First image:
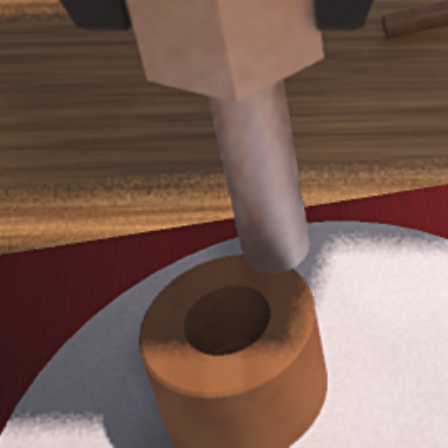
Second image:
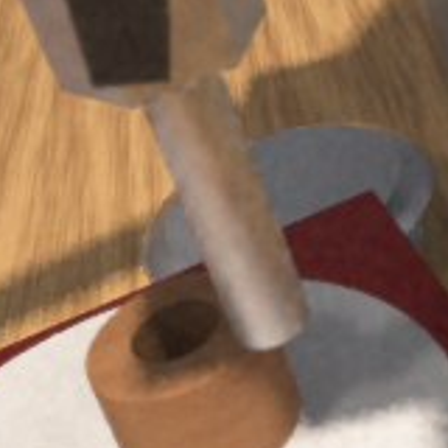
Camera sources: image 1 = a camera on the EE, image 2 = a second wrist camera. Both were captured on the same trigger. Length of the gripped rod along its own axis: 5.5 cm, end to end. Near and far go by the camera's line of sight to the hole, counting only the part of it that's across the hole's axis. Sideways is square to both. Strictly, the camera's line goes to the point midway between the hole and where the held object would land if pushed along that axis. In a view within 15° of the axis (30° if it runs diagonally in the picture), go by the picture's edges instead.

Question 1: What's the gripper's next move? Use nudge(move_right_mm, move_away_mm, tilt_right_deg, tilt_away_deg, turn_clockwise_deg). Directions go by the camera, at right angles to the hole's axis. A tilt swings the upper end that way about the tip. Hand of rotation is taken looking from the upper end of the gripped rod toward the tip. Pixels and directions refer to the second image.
nudge(-10.5, 6.4, 1, 1, 0)
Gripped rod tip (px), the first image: (276, 247)
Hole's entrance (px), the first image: (227, 319)
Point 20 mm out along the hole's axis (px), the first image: (199, 210)
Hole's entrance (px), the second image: (175, 330)
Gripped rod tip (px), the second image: (272, 321)
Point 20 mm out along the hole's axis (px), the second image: (118, 190)
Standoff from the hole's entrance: 0 mm
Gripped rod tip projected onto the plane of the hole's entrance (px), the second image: (273, 322)
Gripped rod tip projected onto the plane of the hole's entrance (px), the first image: (276, 248)
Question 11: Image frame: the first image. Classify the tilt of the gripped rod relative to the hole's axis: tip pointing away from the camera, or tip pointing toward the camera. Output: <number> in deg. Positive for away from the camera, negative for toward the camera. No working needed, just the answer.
+1
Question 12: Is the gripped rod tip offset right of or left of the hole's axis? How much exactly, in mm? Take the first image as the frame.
Right, 8 mm
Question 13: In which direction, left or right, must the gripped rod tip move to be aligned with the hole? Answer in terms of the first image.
Left
